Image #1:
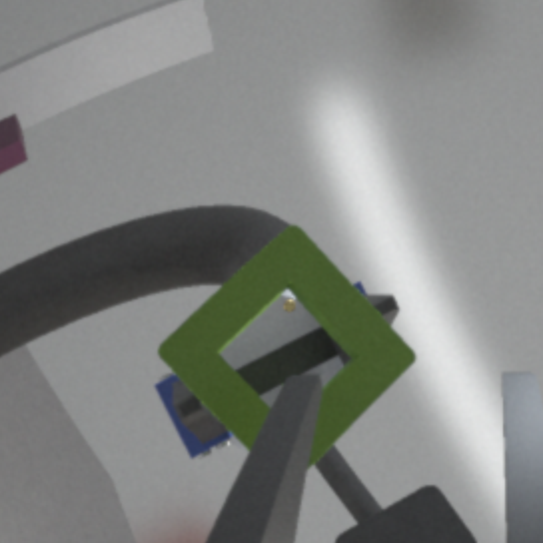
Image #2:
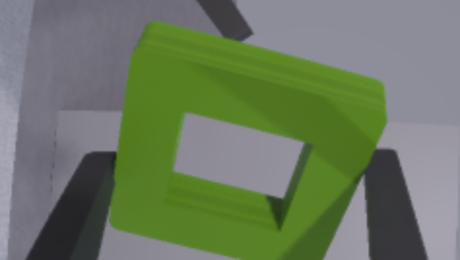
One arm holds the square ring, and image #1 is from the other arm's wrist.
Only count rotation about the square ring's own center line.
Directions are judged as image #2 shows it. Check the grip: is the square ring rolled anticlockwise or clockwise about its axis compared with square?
clockwise

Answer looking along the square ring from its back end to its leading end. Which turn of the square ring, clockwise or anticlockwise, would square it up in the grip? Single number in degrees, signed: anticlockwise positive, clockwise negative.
17

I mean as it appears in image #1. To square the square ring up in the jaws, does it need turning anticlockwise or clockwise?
clockwise

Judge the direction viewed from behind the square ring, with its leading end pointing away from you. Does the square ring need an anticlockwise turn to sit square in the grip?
yes
